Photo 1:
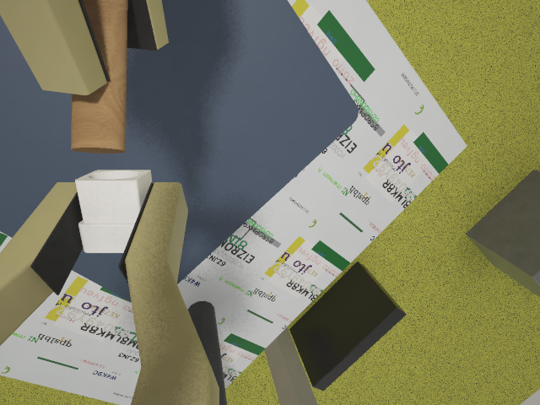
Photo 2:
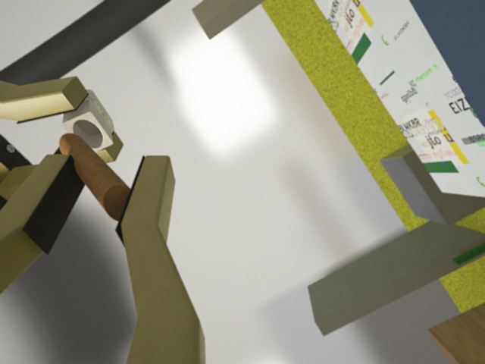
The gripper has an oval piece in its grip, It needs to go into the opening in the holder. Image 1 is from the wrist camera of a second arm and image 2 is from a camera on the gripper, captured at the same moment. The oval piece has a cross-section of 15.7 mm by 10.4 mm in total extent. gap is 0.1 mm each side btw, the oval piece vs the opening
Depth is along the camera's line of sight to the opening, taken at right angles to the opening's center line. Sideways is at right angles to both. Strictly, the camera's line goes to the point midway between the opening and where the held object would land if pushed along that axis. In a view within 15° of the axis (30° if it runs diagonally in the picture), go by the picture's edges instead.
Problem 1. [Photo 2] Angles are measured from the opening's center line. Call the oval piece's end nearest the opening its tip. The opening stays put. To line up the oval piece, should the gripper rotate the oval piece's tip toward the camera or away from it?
Rotate the tip 11° toward the camera.
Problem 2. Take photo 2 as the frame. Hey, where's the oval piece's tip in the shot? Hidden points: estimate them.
(74, 148)
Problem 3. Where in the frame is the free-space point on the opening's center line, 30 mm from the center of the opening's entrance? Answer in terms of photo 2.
(89, 171)
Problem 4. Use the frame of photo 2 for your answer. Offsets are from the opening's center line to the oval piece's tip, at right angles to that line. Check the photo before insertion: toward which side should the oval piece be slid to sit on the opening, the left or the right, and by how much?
The right, 5.5 mm
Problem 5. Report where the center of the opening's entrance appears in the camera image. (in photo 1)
(115, 174)
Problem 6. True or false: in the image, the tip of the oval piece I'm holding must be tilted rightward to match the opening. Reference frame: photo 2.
True
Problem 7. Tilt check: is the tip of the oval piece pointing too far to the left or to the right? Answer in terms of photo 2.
left
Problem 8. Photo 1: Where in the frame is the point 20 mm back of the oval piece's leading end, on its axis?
(99, 83)
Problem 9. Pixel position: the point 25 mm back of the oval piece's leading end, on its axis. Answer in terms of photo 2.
(94, 171)
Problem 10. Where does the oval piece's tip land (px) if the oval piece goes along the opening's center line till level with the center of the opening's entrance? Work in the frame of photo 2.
(75, 139)
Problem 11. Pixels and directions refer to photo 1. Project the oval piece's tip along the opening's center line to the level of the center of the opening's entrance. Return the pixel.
(103, 179)
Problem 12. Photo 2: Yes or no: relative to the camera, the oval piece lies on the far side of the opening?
Yes
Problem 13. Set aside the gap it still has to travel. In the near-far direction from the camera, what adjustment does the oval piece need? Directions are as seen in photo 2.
Move it nearer the camera.
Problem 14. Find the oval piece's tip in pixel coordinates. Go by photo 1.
(98, 150)
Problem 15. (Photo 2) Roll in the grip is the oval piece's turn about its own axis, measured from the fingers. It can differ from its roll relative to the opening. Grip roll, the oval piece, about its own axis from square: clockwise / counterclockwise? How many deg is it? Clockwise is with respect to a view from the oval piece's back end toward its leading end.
13° counterclockwise
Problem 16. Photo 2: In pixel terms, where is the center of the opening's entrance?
(88, 134)
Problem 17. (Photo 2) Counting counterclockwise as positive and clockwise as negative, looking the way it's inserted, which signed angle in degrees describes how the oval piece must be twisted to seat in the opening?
6°
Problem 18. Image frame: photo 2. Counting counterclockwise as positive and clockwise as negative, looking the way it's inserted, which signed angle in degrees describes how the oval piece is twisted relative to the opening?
-6°
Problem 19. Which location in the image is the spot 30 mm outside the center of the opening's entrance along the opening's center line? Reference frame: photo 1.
(99, 75)
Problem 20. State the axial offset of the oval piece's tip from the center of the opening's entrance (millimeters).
8.9
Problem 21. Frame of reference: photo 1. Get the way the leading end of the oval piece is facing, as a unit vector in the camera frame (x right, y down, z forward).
[-0.01, 1.00, -0.01]
